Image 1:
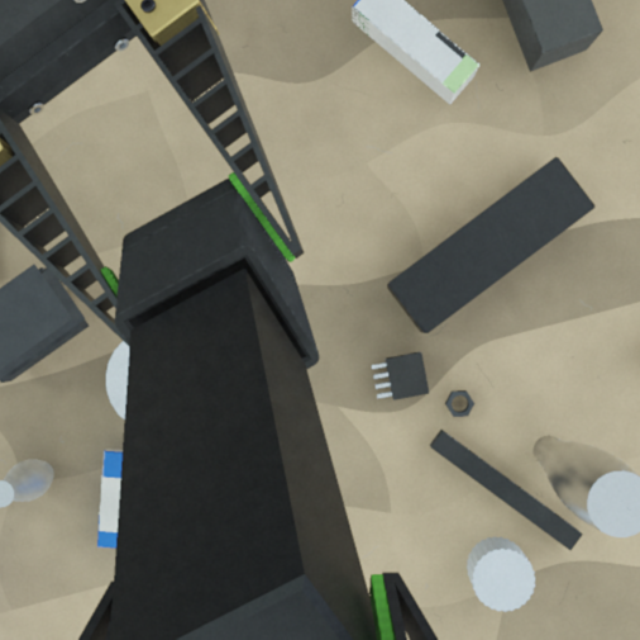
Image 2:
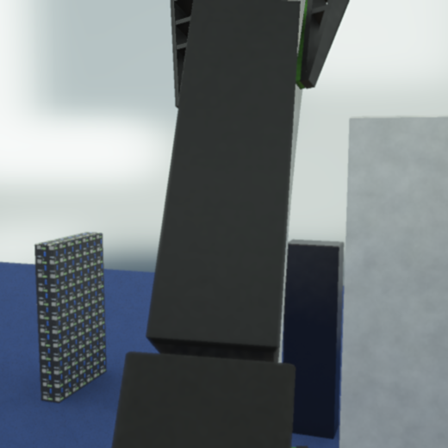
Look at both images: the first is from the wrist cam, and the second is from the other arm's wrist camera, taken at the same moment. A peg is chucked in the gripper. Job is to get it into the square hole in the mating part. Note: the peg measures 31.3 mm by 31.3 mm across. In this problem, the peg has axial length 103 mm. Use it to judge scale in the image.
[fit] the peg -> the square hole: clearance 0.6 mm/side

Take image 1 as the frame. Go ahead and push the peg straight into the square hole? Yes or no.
Yes. It's lined up and straight, so guide it straight in.

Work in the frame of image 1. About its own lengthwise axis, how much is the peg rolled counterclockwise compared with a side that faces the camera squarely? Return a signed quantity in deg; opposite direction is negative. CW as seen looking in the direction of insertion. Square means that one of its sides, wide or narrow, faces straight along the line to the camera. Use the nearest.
24.3

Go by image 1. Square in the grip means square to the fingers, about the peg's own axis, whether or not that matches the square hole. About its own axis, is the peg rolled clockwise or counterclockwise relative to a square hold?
Counterclockwise
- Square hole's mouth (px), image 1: [220, 340]
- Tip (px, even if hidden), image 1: [220, 345]
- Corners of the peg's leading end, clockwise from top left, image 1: [137, 329], [242, 272], [298, 361], [199, 414]
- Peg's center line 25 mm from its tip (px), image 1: [226, 400]
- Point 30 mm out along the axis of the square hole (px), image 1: [228, 406]
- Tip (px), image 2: [216, 359]
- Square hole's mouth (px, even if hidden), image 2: [215, 371]
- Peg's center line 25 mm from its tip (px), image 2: [226, 266]
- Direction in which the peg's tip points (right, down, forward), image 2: [-0.08, 0.93, -0.36]
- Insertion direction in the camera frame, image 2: [-0.08, 0.93, -0.36]
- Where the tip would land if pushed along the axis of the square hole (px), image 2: [215, 371]
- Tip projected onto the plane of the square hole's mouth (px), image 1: [219, 339]
